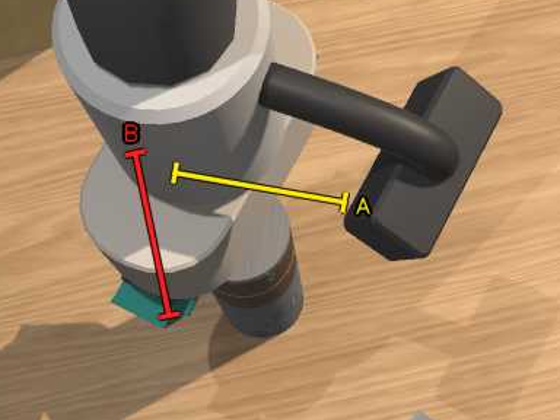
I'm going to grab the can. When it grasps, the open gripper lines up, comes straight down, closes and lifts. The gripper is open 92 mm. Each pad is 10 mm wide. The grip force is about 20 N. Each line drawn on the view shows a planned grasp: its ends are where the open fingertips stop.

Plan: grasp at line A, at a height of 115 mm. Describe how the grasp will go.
A finger catches its edge, and pushes it aside.
